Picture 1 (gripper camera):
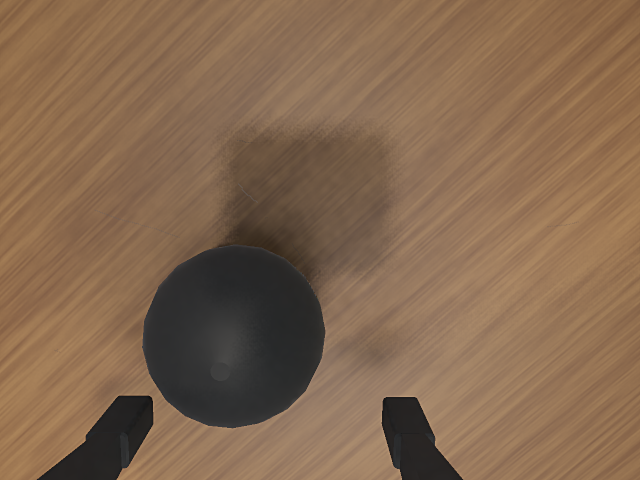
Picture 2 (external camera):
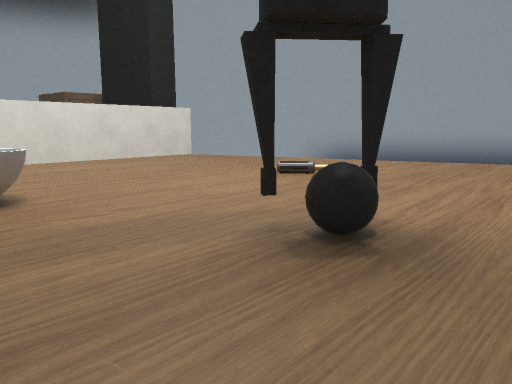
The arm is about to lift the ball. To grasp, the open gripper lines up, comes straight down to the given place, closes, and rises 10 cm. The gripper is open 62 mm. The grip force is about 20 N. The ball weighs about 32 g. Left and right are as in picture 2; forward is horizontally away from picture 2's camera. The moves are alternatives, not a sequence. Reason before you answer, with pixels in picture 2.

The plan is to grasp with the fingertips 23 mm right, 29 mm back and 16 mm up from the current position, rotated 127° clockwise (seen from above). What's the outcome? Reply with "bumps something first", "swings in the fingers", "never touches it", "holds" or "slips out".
Open fingertips: [347, 178] and [375, 169]
Their height above the table: 40 mm
Way in: clear.
The fingers overlap it by 4 mm from their tips.
They meet a corner or a slope.
That's too steep for friction to hold.
Answer: slips out

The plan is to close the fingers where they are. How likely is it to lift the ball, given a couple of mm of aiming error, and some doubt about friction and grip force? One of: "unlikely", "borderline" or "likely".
Open fingertips: [275, 194] and [362, 191]
Their height above the table: 24 mm
Way in: clear.
The fingers overlap it by 13 mm from their tips.
They only catch its edge, so the first finger pushes it aside.
Answer: unlikely

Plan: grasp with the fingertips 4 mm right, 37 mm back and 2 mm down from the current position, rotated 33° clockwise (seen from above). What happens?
Open fingertips: [286, 201] and [385, 207]
Their height above the table: 22 mm
Way in: clear.
The fingers overlap it by 19 mm from their tips.
They only catch its edge, so the first finger pushes it aside.
Answer: A finger catches its edge, and pushes it aside.
